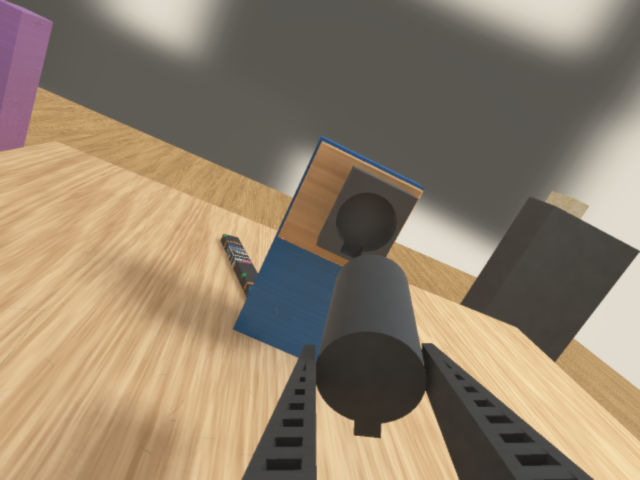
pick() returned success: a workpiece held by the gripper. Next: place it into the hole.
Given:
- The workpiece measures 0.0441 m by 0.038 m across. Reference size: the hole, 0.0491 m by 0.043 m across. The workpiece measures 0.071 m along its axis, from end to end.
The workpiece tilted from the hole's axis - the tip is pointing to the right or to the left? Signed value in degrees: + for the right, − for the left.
+7

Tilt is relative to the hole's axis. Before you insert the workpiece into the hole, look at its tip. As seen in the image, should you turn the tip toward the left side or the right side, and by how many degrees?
The left side, 7 degrees

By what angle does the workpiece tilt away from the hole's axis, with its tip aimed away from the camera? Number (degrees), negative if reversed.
-1

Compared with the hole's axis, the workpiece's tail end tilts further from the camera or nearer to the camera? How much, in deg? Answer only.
1 degree further

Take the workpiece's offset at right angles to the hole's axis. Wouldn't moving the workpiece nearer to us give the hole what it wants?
Yes

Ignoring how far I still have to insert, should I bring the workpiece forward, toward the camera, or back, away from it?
I should bring it forward.

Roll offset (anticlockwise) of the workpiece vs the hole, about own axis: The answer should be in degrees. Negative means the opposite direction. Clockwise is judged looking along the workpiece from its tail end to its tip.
+26

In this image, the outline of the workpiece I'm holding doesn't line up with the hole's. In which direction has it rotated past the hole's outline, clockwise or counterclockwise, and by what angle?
Counterclockwise, 26°.

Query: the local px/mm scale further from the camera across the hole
1.4

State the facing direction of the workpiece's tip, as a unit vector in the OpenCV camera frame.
[0.14, -0.32, 0.94]

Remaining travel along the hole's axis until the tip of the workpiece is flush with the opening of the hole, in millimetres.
Can't tell exactly when looking along the axis: roughly 60 to 88 mm. A side view would help.

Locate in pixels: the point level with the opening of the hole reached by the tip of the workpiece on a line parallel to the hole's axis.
(360, 245)

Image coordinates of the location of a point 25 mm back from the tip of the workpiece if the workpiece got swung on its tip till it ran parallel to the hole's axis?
(376, 310)
